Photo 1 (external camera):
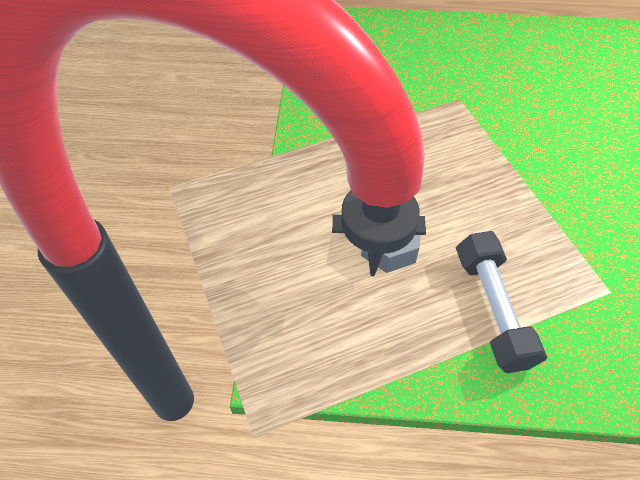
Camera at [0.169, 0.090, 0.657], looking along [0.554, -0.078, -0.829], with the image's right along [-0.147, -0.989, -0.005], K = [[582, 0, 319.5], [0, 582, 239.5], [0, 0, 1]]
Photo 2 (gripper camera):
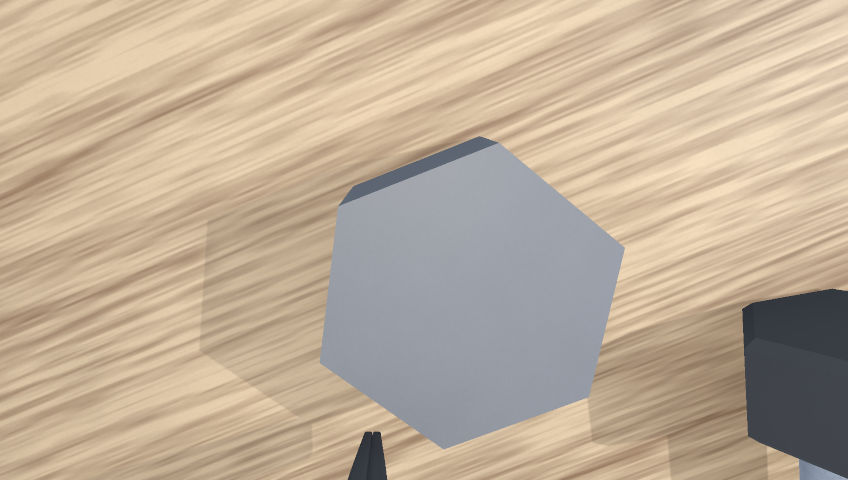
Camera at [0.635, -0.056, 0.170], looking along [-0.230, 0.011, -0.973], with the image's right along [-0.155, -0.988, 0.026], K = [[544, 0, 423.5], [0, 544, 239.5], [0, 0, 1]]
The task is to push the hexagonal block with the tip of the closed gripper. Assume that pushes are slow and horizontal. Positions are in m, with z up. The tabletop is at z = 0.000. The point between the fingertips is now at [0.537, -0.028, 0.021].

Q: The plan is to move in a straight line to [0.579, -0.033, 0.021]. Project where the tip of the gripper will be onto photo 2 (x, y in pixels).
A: [361, 322]

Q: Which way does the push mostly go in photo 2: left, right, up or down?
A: up

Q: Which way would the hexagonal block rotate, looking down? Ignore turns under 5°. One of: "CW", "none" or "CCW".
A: CW
